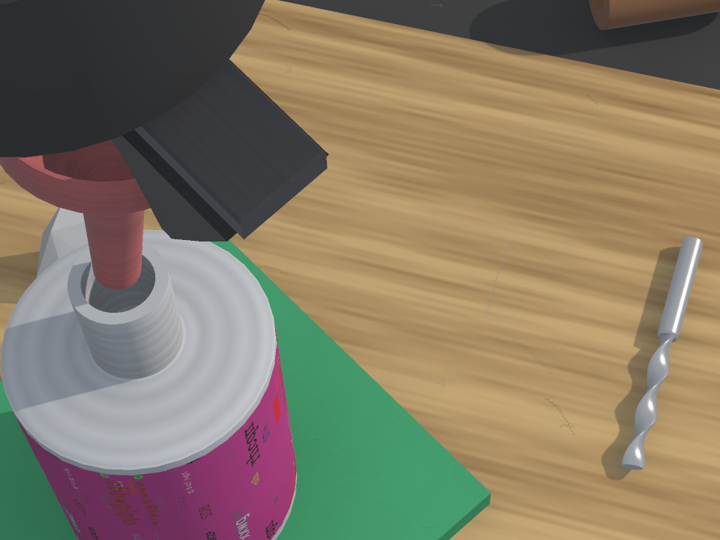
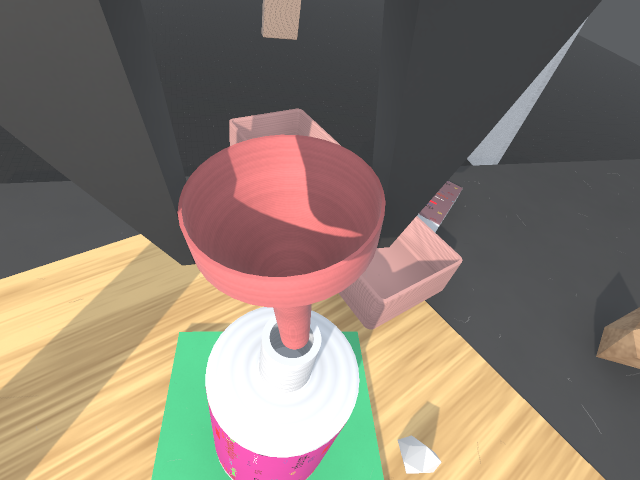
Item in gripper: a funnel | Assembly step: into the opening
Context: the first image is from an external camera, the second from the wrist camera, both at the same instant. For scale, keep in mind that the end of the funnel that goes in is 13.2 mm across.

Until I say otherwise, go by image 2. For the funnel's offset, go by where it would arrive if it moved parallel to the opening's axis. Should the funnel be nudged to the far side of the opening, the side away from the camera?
Yes

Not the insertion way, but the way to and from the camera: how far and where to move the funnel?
0.8 mm farther from the camera

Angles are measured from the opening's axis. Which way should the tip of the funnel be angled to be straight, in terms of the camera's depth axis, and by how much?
Toward the camera, 6°

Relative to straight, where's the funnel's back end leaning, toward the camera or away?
It's leaning toward the camera.

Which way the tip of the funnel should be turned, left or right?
It should be turned to the left.

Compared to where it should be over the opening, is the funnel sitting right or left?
right
